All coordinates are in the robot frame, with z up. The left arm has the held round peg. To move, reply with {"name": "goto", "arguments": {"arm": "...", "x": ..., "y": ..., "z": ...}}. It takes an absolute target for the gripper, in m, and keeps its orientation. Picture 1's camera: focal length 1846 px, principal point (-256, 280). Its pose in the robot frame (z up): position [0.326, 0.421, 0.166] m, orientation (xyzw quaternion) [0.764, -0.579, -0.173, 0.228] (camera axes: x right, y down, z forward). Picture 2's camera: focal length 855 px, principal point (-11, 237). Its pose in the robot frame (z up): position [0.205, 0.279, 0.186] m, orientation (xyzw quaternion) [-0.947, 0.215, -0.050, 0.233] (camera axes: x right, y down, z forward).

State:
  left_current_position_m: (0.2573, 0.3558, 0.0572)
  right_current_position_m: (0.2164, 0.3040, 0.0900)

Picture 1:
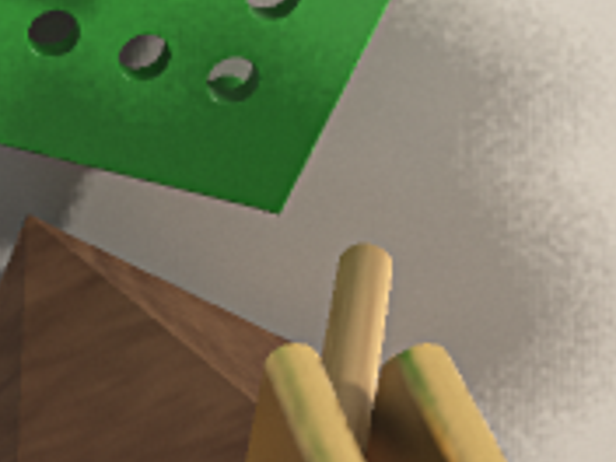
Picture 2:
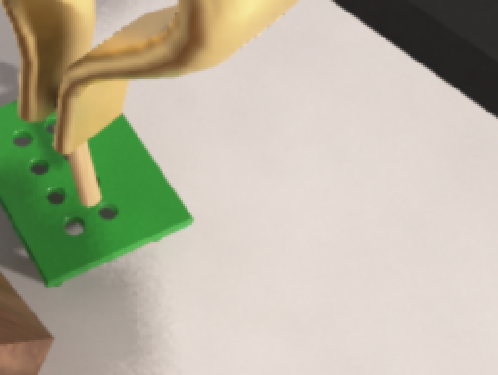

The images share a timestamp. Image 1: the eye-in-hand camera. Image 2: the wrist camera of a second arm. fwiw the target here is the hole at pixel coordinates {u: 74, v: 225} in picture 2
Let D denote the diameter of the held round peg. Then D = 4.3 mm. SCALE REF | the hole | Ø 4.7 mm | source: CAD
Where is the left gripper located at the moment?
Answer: (0.2573, 0.3558, 0.0572)
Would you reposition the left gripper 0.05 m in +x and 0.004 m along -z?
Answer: {"name": "goto", "arguments": {"arm": "left", "x": 0.3073, "y": 0.3558, "z": 0.0532}}
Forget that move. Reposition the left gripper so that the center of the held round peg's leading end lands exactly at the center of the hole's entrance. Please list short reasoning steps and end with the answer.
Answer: Now at (0.2573, 0.3558, 0.0572)
Move by (0.0024, 0.0072, -0.0245)
x: 0.2573 + 0.0024 = 0.2597
y: 0.3558 + 0.0072 = 0.3630
z: 0.0572 - 0.0245 = 0.0327
Final answer: {"name": "goto", "arguments": {"arm": "left", "x": 0.2597, "y": 0.3630, "z": 0.0327}}
